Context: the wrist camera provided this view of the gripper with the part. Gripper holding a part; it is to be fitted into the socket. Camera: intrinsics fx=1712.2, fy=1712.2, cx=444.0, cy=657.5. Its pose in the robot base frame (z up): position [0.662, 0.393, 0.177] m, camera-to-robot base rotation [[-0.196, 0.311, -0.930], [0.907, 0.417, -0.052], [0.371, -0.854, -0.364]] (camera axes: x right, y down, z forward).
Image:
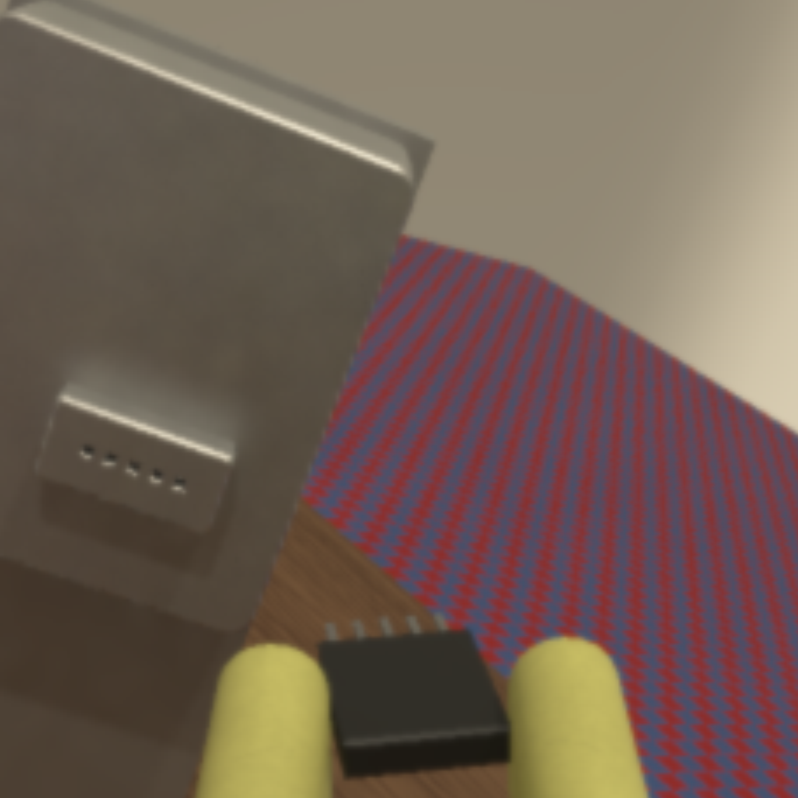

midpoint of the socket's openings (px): (133, 467)
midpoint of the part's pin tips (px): (383, 621)
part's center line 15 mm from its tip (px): (409, 696)
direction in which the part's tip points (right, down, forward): [-0.18, -0.44, 0.88]
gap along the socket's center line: 30 mm
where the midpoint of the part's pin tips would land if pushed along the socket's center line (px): (380, 515)
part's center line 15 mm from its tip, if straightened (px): (386, 690)

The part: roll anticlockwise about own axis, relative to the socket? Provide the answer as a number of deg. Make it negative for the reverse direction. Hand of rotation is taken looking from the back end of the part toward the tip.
23

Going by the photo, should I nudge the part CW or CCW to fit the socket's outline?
Nudge it 23° CW.

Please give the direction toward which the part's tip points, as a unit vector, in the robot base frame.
[-0.92, -0.39, -0.01]

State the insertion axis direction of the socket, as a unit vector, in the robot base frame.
[-0.97, -0.26, 0.00]

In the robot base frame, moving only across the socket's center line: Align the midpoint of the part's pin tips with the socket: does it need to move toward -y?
yes

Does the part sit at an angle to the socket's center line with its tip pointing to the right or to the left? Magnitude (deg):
left, 8°

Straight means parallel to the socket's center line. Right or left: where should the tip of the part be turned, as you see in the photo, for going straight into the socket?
right

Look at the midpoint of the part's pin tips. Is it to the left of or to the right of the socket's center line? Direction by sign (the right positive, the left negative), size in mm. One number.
27

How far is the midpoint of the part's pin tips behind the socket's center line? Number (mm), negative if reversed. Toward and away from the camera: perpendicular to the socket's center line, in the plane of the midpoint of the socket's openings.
0

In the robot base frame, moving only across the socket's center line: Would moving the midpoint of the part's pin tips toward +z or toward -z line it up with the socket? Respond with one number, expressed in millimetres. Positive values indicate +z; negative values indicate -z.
-4
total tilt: 8°
